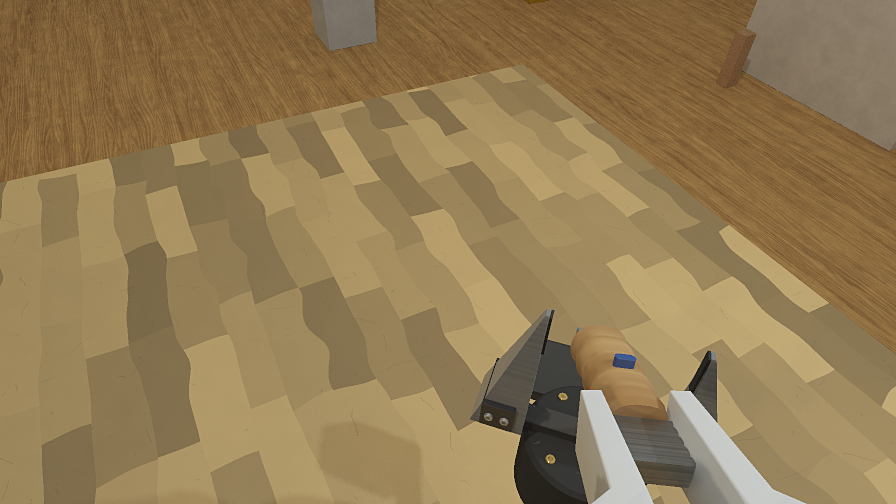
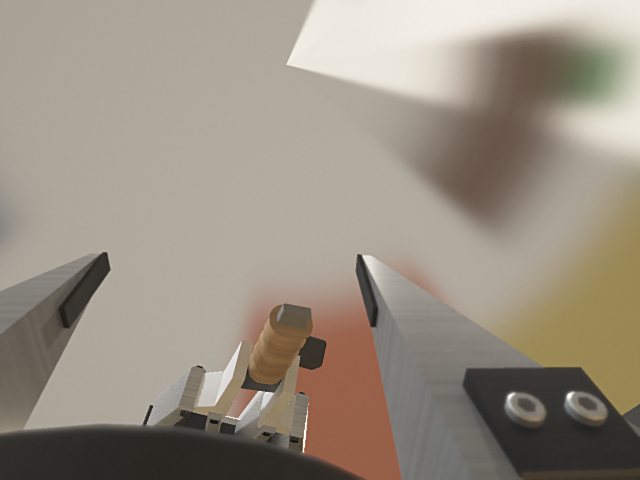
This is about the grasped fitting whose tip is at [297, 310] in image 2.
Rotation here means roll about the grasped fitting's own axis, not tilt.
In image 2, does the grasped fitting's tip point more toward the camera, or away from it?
Toward

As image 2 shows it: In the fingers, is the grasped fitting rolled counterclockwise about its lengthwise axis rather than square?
Yes
